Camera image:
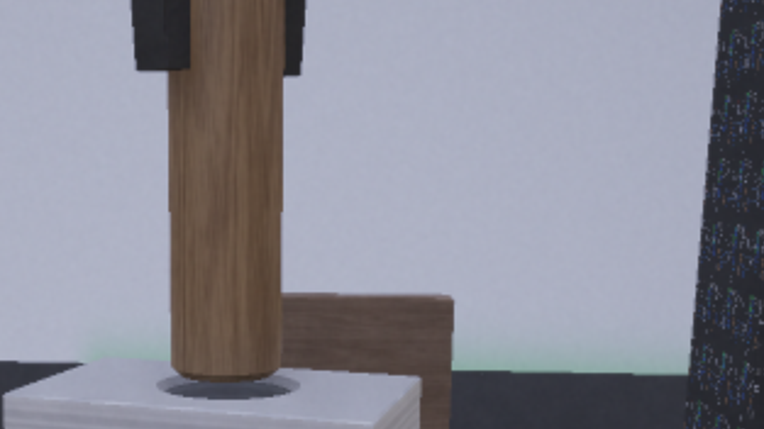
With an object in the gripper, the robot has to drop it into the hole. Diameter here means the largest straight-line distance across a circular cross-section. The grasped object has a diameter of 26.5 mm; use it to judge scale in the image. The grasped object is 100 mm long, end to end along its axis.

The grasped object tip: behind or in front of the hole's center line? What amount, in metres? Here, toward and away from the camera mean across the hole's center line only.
Can't tell exactly from this view: probably between 0.000 m and 0.012 m behind. I'd look again from closer, or from another side.

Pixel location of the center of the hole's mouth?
(228, 384)

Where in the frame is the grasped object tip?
(226, 373)

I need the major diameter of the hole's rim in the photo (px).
128 px

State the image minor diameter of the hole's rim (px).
25 px

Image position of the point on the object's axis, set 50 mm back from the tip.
(225, 161)

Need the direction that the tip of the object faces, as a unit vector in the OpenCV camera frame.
[0.00, 0.98, 0.21]

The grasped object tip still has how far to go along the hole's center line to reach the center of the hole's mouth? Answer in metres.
0.002 m

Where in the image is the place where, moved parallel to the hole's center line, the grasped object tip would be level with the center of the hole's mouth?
(226, 382)

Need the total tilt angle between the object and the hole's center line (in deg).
0°
